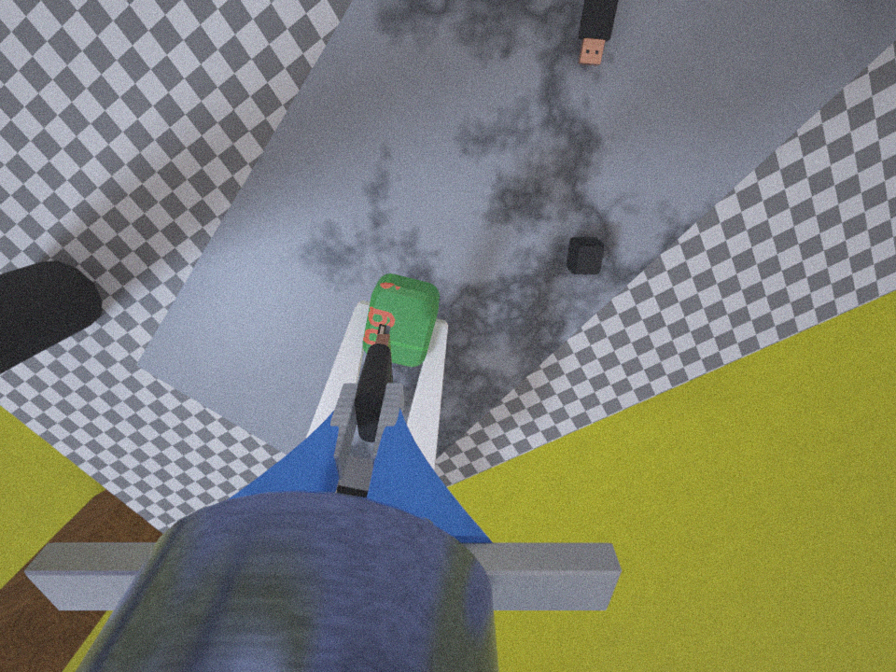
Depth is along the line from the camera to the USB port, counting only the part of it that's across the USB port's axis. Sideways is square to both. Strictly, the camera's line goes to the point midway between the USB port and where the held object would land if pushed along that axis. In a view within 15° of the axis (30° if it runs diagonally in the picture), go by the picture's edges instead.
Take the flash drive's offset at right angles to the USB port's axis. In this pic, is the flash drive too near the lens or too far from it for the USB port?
Too near

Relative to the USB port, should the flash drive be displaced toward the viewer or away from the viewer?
Away from the viewer

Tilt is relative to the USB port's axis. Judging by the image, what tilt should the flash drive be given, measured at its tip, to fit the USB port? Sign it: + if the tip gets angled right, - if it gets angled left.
3°

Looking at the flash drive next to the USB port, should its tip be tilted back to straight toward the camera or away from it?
Its tip should be tilted back away from the camera.

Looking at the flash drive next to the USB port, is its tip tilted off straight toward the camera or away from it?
Its tip is tilted off toward the camera.

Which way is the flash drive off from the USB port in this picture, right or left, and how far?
Right, 2.2 mm

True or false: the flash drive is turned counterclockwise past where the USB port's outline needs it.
True

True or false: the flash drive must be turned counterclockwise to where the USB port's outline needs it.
False
